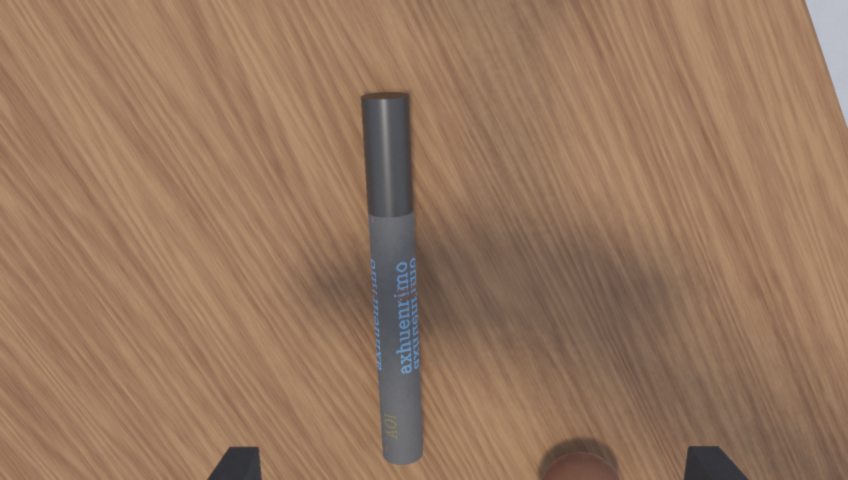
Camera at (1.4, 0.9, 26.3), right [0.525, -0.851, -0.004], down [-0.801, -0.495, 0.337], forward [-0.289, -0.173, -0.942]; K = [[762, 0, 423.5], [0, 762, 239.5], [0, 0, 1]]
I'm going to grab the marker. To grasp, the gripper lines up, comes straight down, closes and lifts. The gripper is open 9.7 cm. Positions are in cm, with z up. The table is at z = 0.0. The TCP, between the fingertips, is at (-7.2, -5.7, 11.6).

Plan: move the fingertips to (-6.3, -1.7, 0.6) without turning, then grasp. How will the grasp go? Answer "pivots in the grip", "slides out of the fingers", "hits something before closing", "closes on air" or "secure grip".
secure grip
